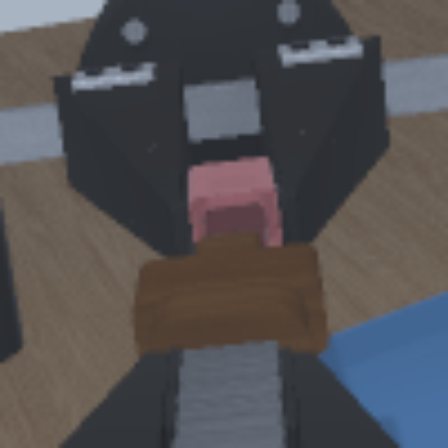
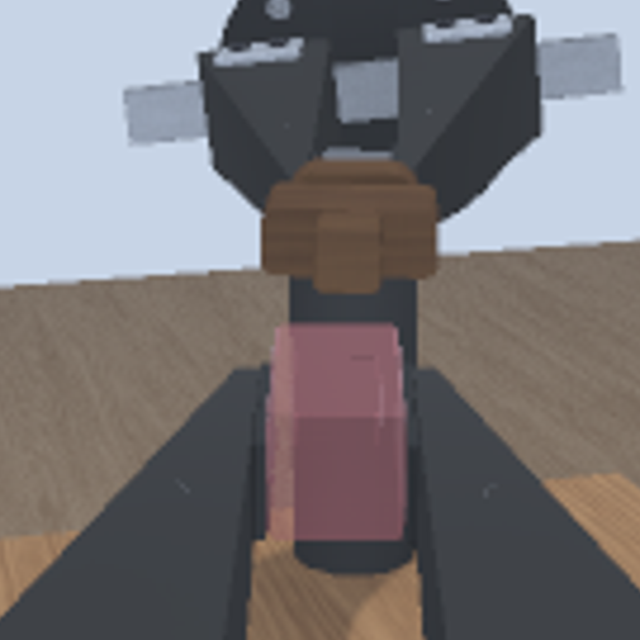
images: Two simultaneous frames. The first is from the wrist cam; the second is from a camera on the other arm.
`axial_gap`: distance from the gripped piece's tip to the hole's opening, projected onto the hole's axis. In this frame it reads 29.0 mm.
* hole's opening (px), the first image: [237, 236]
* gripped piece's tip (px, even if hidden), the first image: [231, 262]
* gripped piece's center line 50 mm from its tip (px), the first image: [230, 421]
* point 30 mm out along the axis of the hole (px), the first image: [244, 292]
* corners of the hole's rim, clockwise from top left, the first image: [203, 210], [264, 203], [271, 262], [210, 269]
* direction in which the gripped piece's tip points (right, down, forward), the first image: [0.01, -0.37, 0.93]
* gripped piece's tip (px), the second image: [347, 261]
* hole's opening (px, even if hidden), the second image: [336, 381]
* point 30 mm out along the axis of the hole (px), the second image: [336, 288]
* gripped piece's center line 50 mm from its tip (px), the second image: [357, 176]
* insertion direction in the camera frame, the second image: [-0.02, 0.35, -0.94]
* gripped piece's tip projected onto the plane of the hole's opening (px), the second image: [348, 347]
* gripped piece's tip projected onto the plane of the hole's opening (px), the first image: [226, 211]
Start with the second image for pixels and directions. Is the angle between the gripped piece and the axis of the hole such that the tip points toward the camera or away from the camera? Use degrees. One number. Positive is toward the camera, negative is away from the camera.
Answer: 4
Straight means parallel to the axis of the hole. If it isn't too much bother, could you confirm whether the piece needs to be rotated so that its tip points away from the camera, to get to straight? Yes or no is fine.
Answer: Yes
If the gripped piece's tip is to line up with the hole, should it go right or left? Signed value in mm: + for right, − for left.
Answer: -1
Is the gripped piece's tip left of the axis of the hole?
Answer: no
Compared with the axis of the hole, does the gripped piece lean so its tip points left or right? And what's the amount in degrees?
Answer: left, 2°
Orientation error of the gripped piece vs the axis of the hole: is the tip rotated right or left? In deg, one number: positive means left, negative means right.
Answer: 2
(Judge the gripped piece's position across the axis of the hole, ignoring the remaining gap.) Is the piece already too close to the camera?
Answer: Yes
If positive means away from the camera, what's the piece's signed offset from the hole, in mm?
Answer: -4 mm
